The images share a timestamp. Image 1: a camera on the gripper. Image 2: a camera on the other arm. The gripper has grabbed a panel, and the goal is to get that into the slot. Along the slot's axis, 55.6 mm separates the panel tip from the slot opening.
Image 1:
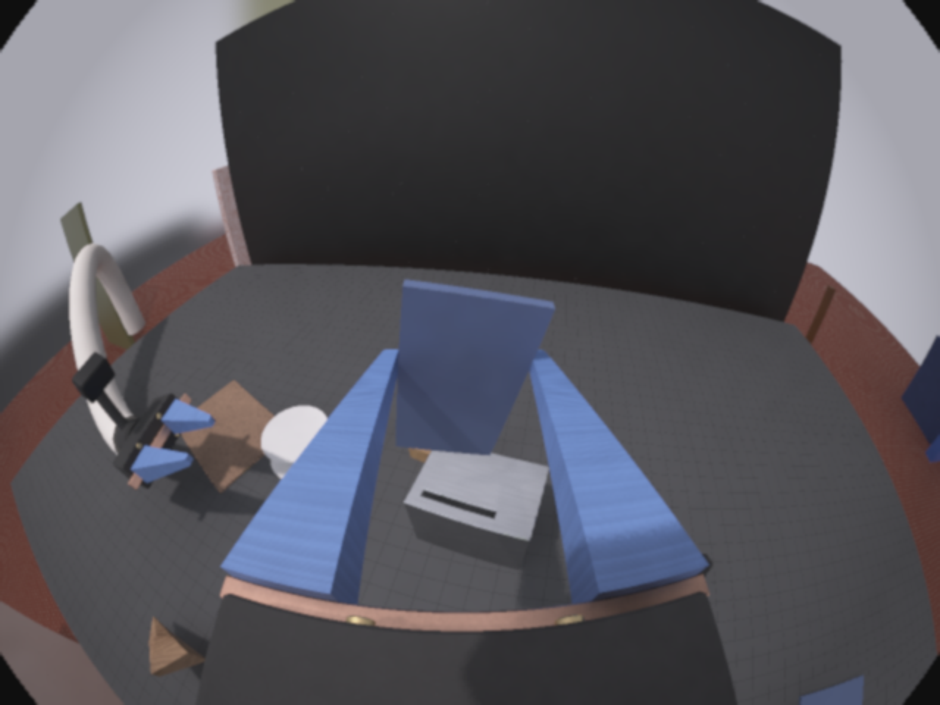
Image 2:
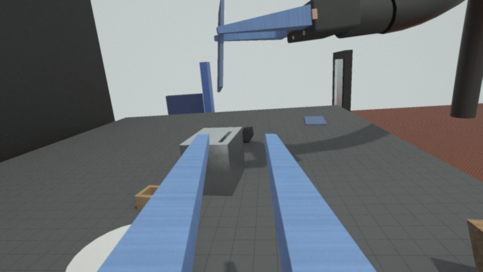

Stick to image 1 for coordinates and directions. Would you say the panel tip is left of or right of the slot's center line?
Left
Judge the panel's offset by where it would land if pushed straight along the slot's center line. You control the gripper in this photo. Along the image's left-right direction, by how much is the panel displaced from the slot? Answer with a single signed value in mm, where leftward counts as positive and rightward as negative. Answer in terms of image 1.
+4.6 mm
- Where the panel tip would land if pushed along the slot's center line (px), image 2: [224, 137]
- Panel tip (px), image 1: [443, 448]
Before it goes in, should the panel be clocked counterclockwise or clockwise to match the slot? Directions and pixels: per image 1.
clockwise
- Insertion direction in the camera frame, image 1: [0.01, 0.80, 0.61]
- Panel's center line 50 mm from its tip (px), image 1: [459, 384]
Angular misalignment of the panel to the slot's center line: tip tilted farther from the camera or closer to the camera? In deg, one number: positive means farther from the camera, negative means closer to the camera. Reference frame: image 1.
8
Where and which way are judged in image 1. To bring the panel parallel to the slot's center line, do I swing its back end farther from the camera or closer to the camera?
Farther
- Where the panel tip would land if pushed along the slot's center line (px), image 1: [449, 501]
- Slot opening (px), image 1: [457, 503]
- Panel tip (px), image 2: [219, 89]
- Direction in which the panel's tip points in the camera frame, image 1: [-0.18, 0.71, 0.69]
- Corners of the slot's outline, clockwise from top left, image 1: [423, 489], [496, 511], [494, 518], [420, 495]
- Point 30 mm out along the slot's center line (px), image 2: [223, 111]
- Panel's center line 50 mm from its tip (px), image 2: [220, 44]
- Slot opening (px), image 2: [225, 136]
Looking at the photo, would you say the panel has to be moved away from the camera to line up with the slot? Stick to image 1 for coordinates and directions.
No
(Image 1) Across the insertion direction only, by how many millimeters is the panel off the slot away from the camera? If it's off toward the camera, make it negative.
+2.2 mm
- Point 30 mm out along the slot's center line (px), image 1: [455, 478]
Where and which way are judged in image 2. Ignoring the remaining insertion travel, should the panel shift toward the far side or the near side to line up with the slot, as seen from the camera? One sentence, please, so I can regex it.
It should shift toward the far side.
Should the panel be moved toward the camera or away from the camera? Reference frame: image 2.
away from the camera
